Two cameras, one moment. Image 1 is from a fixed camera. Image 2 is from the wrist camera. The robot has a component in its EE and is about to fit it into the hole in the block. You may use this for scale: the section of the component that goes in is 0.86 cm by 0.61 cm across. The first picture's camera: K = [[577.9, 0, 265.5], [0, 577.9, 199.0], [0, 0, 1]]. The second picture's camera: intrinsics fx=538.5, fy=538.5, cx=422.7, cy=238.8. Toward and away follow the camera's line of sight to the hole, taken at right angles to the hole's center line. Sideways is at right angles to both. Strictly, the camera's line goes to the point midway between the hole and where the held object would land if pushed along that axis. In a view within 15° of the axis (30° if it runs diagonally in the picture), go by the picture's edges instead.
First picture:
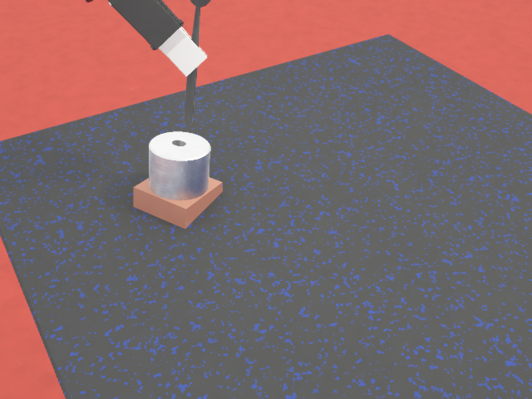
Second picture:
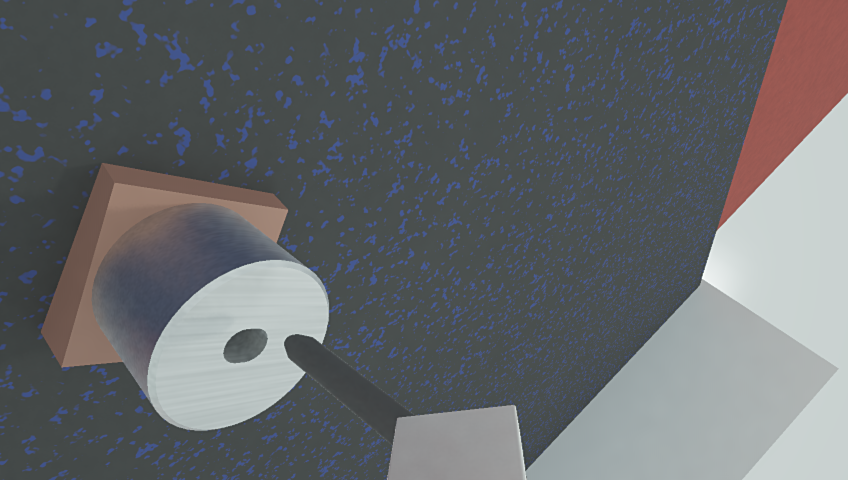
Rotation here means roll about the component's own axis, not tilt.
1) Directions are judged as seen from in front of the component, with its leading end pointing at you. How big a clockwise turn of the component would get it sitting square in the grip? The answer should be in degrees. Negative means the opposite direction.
+26.9
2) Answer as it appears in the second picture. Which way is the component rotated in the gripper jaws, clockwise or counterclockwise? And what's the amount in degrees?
26.9° clockwise
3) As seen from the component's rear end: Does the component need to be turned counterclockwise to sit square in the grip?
yes
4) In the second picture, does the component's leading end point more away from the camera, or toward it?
away
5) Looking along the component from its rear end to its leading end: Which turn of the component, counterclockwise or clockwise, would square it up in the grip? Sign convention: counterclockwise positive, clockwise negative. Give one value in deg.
+26.9
